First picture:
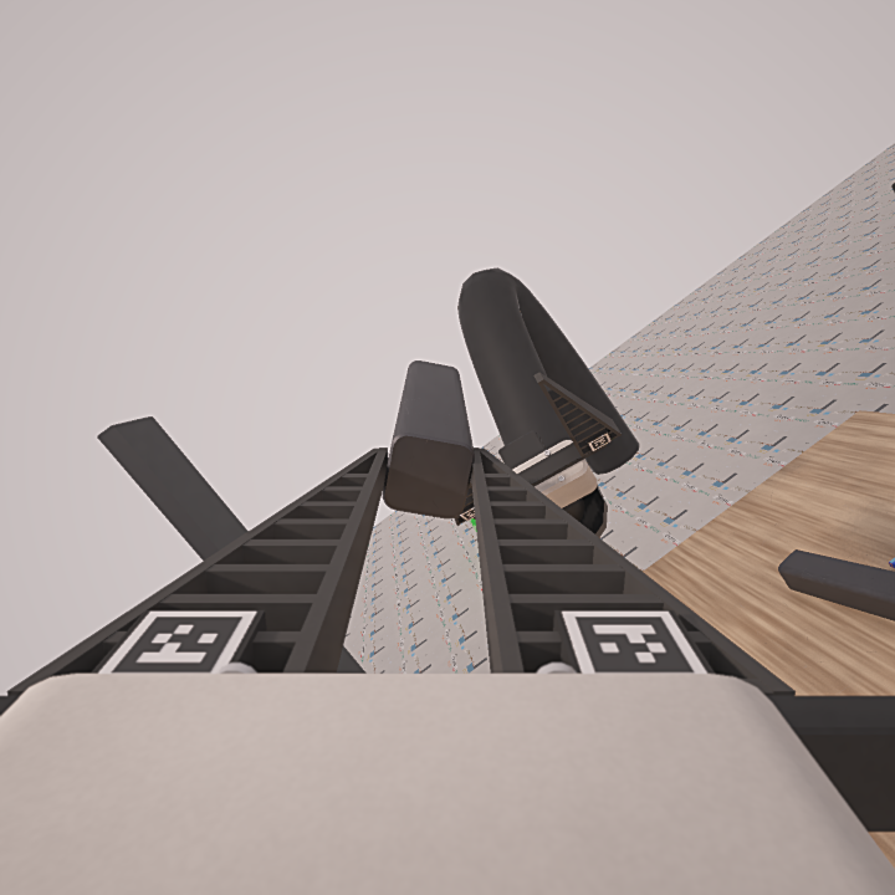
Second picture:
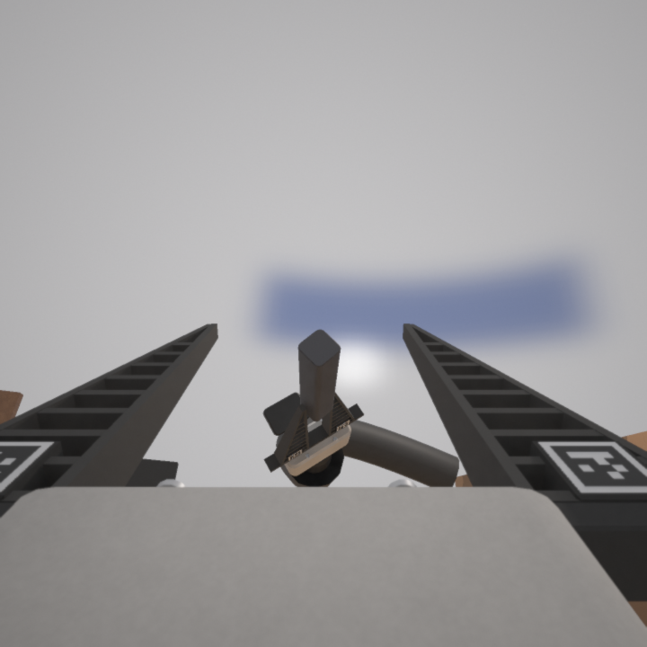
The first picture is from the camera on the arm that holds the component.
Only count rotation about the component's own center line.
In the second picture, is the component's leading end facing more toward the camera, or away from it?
toward

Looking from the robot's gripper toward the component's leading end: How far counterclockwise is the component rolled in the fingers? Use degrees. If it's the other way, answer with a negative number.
-11
